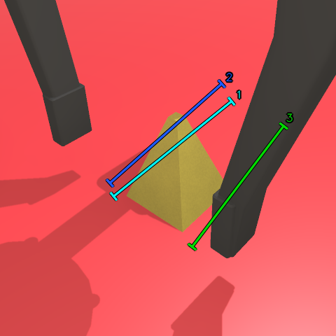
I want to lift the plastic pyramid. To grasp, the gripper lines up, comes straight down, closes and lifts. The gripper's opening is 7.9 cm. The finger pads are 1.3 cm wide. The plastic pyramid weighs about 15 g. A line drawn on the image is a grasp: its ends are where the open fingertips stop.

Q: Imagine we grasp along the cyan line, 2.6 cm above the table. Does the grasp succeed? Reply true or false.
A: true
